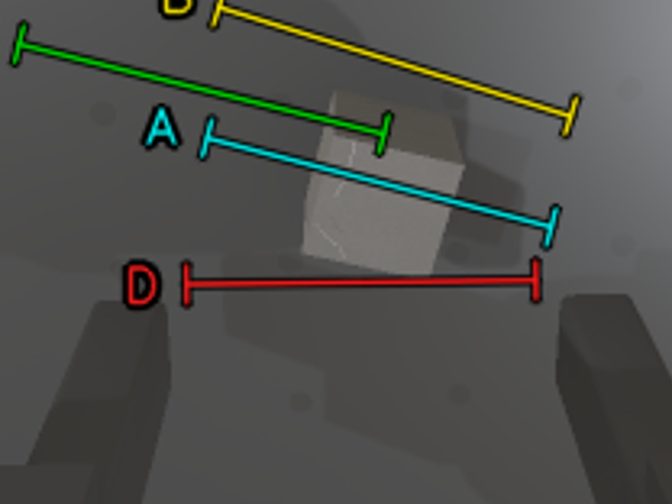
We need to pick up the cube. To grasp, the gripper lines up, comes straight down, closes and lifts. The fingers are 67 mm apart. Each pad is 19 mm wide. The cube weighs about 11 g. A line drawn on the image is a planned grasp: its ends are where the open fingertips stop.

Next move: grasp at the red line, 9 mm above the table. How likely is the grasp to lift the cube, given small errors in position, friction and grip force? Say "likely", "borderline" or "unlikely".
unlikely
